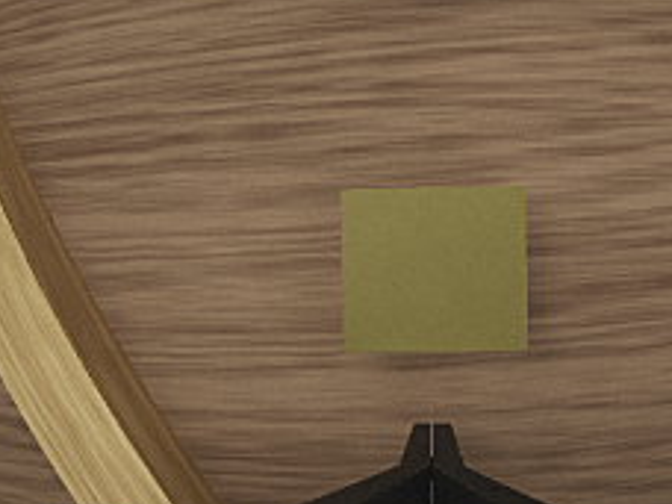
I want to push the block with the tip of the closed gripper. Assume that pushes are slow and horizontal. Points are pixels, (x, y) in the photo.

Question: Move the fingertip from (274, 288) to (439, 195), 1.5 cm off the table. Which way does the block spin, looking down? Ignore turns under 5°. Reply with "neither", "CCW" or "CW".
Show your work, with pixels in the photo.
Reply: In the photo, it goes mostly right.
The center of mass is at (434, 266).
The push's line passes above the center of mass.
Pushing right, above the center of mass, turns it clockwise.
Answer: CW
